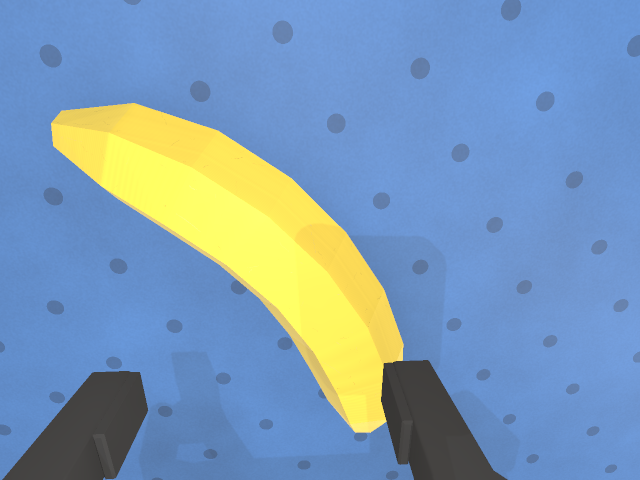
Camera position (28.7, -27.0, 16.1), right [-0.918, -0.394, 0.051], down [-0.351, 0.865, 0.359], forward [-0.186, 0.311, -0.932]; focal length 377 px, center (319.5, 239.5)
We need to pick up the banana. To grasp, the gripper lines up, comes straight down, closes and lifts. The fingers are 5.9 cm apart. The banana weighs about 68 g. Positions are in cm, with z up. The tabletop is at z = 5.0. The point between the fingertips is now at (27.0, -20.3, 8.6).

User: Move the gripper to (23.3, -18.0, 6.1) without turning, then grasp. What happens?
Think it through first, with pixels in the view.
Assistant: Open fingertips: (263, 418) and (431, 410)
Their height above the table: 1.1 cm
Way in: clear.
The fingers overlap it by 1.0 cm from their tips.
They meet a corner or a slope.
That's too steep for friction to hold.
Answer: It slips out of the fingers as they lift.
